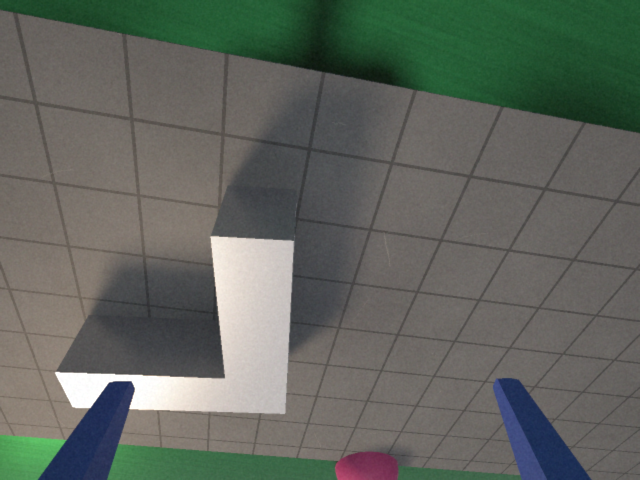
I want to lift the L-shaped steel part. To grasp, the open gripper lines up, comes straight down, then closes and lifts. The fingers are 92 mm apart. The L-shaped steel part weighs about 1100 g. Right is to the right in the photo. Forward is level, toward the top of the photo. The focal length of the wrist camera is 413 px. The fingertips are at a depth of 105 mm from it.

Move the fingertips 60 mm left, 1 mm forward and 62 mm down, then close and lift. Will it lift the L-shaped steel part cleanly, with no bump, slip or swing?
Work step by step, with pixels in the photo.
Open fingertips: (28, 234) and (277, 234)
Their height above the table: 11 mm
Way in: a finger hits the L-shaped steel part at (284, 266).
Answer: No

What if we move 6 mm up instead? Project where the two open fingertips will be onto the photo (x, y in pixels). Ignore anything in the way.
(125, 405) and (502, 403)

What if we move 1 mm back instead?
(134, 387) and (493, 384)
